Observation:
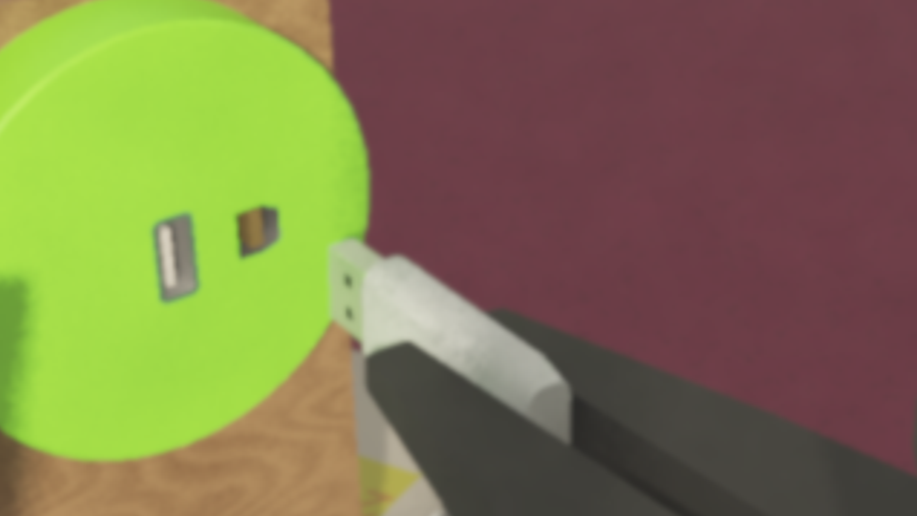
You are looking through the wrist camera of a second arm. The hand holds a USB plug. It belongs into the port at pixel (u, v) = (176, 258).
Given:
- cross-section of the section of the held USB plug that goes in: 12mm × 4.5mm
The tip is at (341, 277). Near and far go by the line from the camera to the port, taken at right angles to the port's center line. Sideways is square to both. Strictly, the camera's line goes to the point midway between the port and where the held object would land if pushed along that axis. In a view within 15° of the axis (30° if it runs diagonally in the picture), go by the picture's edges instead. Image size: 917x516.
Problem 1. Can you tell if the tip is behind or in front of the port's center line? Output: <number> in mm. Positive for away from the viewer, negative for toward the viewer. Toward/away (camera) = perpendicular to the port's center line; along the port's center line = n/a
11
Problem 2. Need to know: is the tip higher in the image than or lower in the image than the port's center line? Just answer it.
Higher
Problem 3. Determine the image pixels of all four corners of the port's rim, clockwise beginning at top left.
(156, 226), (187, 216), (194, 289), (164, 299)
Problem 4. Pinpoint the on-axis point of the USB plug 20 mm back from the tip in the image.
(416, 333)
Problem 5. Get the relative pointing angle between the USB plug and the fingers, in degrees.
0
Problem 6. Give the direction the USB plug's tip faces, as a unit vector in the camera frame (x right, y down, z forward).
[-0.60, -0.30, 0.74]
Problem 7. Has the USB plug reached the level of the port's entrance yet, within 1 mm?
No
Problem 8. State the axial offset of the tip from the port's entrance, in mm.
20
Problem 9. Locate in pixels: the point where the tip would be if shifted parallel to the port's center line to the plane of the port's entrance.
(273, 226)
